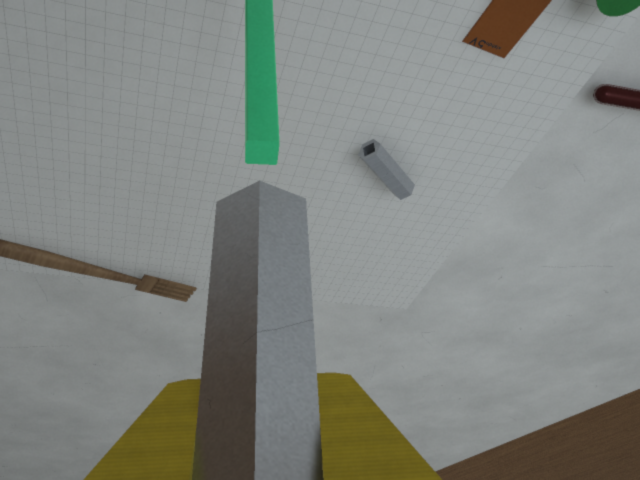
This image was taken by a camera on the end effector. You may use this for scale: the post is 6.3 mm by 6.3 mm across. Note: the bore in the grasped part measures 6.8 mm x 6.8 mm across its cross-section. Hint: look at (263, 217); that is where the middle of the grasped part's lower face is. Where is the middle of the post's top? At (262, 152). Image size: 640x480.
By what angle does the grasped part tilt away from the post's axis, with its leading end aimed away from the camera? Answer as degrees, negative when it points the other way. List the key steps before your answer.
If it were straight, the grasped part would be seen about 51° from end-on
It's seen about 44° from end-on
Its back end leans 51 - 44 = 7° nearer to the camera, so its leading end points further from the camera
Answer: 7
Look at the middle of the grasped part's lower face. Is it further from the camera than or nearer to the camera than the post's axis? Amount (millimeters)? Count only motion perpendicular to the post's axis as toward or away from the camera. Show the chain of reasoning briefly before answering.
Leading end at (263, 217), post at (262, 152)
Gap along the axis ≈ 30.7 mm
Pushed straight on, it lands at (259, 77)
Its miss has a component of 74.7 px nearer to the camera
Scale that way ≈ 4.18 px/mm
Offset = 74.7 / 4.18 = 17.9 mm
Answer: Nearer, 17.9 mm
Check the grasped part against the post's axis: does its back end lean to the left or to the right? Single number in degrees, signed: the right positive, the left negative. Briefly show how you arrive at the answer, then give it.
Leading end at (263, 217)
30 mm back along its center line: (260, 413)
If it were straight, that would be at (267, 426)
The difference has a component of 6.3 px to the left
At about 9.24 px/mm, that's 6.3 / 9.24 = 0.7 mm
Its back end leans asin(0.7 / 30) = 1° that way, so its leading end points to the right
Answer: -1
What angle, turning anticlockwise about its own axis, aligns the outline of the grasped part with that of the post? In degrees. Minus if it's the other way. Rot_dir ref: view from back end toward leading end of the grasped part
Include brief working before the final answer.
Across its leading end, its midline runs from (219, 218) to (306, 215)
Matched to the post, that would run from (219, 214) to (305, 219)
So it's rolled about 7° anticlockwise
Answer: -7
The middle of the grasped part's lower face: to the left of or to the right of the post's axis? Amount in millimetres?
Left, 0.1 mm
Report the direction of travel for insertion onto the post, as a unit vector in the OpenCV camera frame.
[-0.07, -0.80, 0.60]
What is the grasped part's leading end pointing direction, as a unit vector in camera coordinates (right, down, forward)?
[-0.06, -0.72, 0.69]
